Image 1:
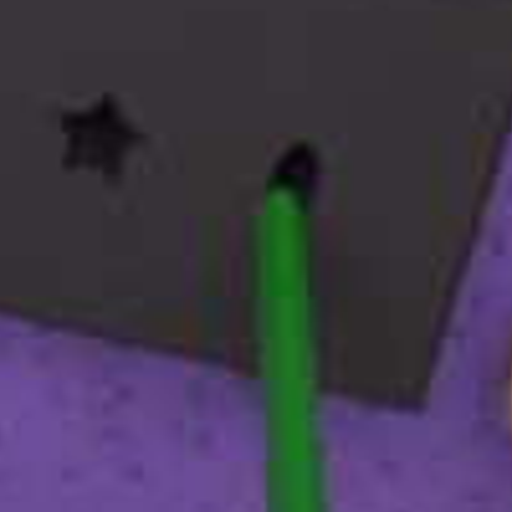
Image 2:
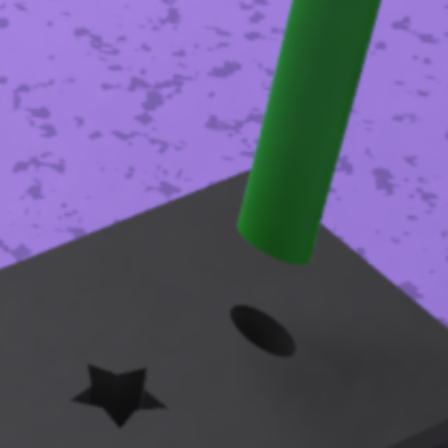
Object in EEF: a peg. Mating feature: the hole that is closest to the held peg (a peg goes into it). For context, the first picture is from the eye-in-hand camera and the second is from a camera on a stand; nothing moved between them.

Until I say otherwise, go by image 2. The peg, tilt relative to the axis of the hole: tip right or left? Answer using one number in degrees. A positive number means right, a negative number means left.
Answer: -1

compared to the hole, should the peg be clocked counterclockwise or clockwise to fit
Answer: clockwise

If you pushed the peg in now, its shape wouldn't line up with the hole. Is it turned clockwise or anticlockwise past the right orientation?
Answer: It's turned anticlockwise past it.

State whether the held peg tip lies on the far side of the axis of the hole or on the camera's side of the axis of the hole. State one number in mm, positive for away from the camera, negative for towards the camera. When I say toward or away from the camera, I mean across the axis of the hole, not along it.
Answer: -1.5

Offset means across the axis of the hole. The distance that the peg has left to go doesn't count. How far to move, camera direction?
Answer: 1.5 mm away from the camera.
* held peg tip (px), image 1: (279, 232)
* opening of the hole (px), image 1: (293, 185)
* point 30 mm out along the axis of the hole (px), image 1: (300, 287)
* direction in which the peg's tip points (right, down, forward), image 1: [0.06, -0.37, 0.93]
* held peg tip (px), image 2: (273, 243)
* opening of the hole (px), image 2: (262, 330)
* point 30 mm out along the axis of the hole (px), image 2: (306, 146)
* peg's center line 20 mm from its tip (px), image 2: (306, 115)
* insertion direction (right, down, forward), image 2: [-0.02, 0.73, 0.69]
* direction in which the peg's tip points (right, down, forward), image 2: [-0.03, 0.72, 0.69]
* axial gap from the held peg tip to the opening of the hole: 15.6 mm
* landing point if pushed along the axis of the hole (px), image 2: (251, 336)
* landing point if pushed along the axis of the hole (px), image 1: (276, 182)
